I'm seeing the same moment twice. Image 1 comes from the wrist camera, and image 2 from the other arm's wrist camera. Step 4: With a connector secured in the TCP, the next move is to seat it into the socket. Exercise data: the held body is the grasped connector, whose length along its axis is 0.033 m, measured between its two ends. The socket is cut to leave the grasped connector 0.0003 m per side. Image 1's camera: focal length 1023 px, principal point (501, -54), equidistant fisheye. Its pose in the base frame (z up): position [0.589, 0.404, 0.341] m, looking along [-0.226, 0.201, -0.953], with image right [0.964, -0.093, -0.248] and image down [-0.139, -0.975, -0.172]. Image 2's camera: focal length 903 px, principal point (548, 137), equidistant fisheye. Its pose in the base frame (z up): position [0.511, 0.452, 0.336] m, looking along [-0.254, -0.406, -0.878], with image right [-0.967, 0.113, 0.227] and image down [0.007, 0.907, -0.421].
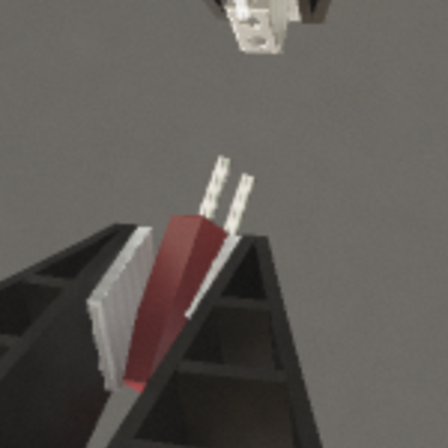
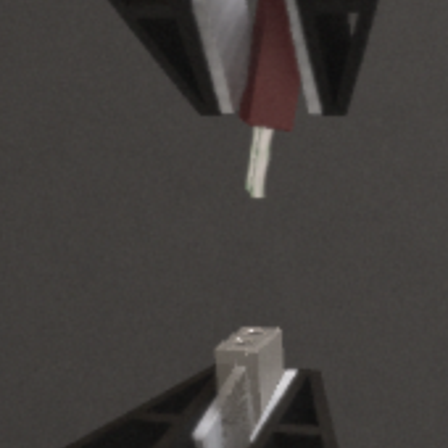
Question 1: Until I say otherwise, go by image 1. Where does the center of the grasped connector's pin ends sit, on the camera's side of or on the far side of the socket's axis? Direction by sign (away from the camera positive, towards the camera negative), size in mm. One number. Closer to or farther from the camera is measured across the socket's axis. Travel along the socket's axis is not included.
4.2

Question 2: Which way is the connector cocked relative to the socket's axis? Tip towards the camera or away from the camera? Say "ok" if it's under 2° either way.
towards

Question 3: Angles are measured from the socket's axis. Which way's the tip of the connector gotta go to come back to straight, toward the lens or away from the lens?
Away

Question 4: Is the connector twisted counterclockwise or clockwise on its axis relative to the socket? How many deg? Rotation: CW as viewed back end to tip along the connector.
counterclockwise, 27.7°

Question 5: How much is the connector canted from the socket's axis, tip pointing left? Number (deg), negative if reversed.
-8.8

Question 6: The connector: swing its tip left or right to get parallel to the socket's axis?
left

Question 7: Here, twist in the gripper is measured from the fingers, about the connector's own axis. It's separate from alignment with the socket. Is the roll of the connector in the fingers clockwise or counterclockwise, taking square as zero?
counterclockwise

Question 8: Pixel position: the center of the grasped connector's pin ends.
(237, 169)

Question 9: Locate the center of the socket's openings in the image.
(253, 32)

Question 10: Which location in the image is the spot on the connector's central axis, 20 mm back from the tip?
(190, 303)

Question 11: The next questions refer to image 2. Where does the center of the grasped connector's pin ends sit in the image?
(254, 193)

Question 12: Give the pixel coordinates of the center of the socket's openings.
(249, 336)

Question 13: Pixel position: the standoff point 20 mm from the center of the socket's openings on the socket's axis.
(243, 193)

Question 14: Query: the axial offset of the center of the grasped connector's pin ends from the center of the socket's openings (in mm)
19.5 mm

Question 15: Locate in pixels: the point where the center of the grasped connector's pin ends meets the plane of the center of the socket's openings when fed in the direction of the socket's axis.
(259, 328)

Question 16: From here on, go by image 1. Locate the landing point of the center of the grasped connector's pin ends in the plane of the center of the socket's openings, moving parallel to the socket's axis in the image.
(259, 49)
